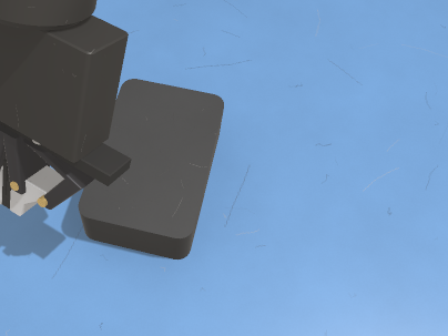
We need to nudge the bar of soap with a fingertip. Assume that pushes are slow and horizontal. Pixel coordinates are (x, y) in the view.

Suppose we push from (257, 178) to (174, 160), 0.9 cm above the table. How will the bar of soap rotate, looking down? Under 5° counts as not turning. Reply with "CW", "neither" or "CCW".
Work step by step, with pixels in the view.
In the view, it goes mostly left.
The center of mass is at (154, 165). Projected to the push's height, it's at (154, 170).
The push's line passes above the center of mass.
Pushing left, above the center of mass, turns it counterclockwise.
Answer: CCW
